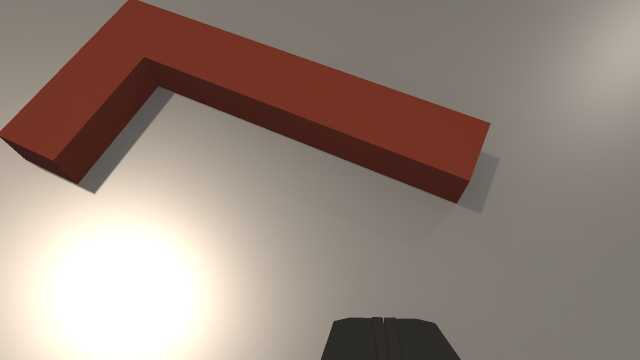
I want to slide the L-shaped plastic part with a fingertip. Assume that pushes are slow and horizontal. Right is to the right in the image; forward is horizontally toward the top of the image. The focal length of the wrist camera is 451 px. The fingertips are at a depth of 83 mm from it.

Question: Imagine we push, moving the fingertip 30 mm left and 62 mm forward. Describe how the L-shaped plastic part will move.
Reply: It slides, and turns counterclockwise by about 20° (seen from above).
